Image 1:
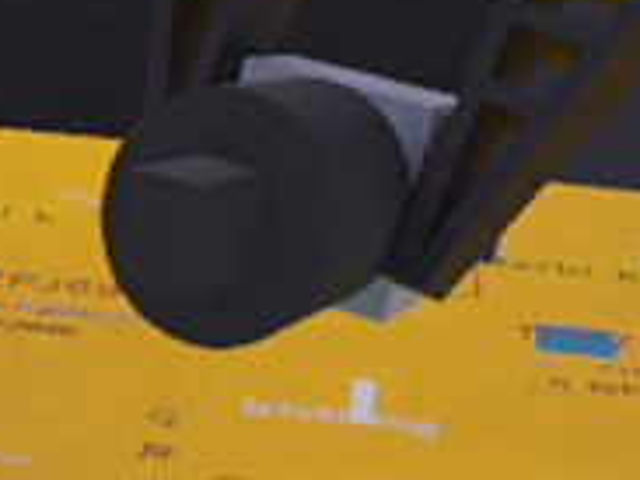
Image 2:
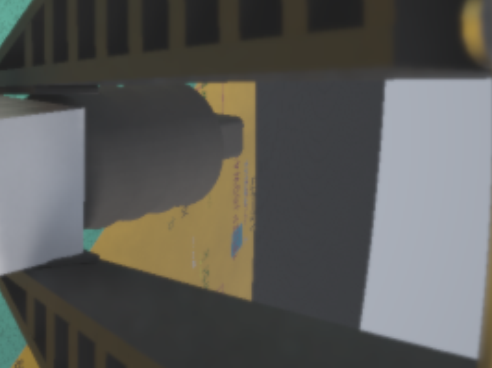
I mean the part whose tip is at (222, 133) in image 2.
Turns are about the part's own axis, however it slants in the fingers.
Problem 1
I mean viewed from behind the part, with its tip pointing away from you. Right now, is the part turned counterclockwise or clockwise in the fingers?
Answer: clockwise
